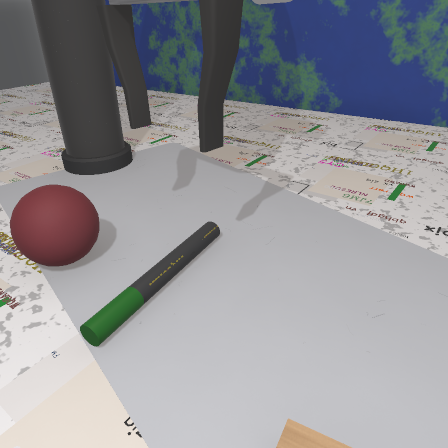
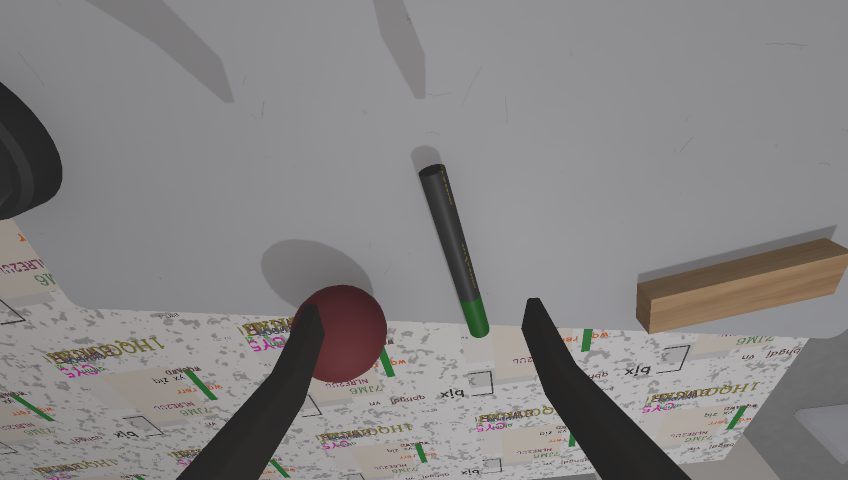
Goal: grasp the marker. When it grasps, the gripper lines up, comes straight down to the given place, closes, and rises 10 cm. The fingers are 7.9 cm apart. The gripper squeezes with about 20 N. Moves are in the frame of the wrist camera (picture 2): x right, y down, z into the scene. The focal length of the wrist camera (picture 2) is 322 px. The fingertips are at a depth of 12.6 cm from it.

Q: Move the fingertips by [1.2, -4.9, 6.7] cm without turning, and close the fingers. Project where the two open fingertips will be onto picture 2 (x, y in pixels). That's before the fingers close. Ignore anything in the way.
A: [378, 209] and [510, 206]

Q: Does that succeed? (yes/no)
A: no

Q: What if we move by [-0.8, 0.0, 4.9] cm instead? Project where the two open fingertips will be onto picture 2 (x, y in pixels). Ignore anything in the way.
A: [334, 297] and [480, 293]

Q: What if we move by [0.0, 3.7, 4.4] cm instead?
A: [348, 370] and [497, 365]

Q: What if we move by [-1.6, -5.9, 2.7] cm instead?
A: [305, 181] and [473, 177]

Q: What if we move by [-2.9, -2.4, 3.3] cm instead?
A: [284, 255] and [444, 251]
